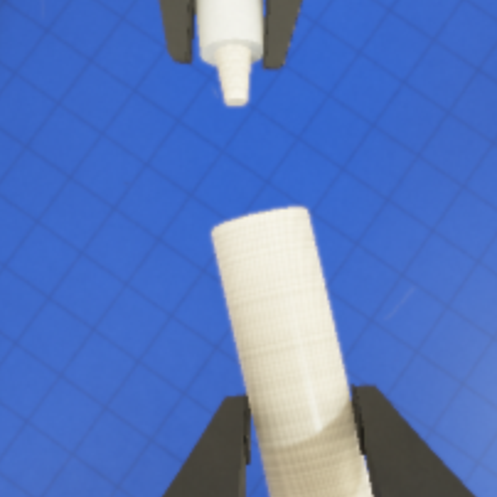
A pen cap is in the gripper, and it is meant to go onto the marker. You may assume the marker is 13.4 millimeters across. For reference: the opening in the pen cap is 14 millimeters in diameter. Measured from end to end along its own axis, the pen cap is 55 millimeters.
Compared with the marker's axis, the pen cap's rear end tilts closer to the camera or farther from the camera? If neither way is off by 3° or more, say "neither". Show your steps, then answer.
If it were straight, the pen cap would be seen about 74° from end-on
It's seen about 82° from end-on
Its rear end leans 82 - 74 = 8° farther from the camera, so its leading end points closer to the camera
Answer: Farther
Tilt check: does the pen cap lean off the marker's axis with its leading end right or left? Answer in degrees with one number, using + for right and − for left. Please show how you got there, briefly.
Leading end at (259, 220)
30 mm back along its center line: (296, 387)
If it were straight, that would be at (271, 390)
The difference has a component of 25.9 px right
At about 5.82 px/mm, that's 25.9 / 5.82 = 4.5 mm
Its rear end leans asin(4.5 / 30) = 9° that way, so its leading end points left
Answer: -9
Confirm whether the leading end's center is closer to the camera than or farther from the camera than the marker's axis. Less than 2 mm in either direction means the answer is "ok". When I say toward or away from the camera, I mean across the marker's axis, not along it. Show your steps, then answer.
Leading end at (259, 220), marker at (236, 102)
Gap along the axis ≈ 24.2 mm
Pushed straight on, it lands at (249, 92)
Its miss has a component of 9.0 px closer to the camera
Scale that way ≈ 2.17 px/mm
Offset = 9.0 / 2.17 = 4.1 mm
Answer: Closer
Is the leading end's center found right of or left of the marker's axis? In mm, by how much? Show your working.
Leading end at (259, 220), marker at (236, 102)
Gap along the axis ≈ 24.2 mm
Pushed straight on, it lands at (249, 92)
Its miss has a component of 14.3 px right
Scale that way ≈ 5.45 px/mm
Offset = 14.3 / 5.45 = 2.6 mm
Answer: 2.6 mm right
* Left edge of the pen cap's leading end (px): (211, 230)
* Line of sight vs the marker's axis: 67°
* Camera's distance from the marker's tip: 18.0 cm
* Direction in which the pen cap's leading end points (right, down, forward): [-0.22, -0.97, 0.07]
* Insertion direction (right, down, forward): [-0.08, -0.97, 0.21]
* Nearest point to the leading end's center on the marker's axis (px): (244, 227)
